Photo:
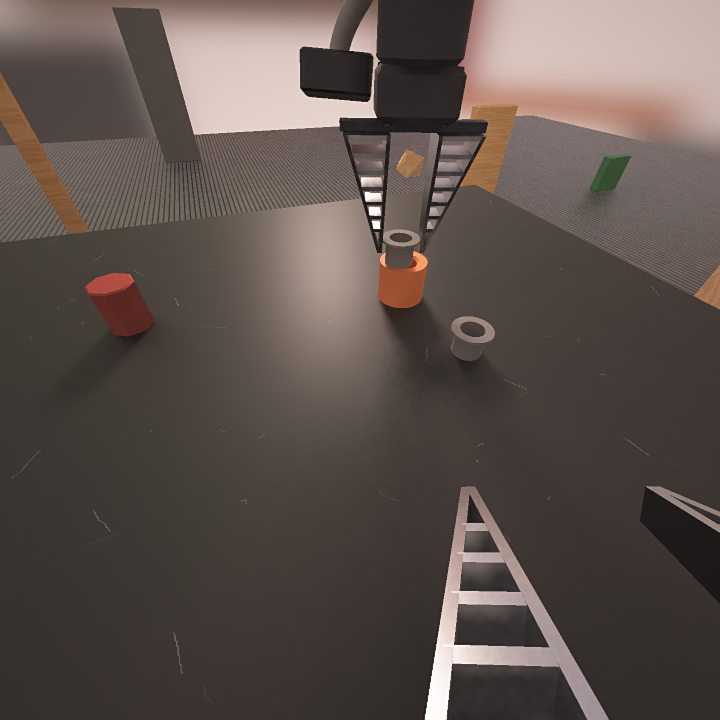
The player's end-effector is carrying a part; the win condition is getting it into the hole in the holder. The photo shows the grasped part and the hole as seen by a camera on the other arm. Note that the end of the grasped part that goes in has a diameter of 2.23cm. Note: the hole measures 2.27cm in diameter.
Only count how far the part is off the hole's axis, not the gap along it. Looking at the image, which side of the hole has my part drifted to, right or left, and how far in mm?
Left, 4.2 mm

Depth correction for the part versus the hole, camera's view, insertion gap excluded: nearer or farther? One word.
farther

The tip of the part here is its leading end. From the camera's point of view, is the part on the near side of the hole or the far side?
The near side.

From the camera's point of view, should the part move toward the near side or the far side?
Toward the far side.
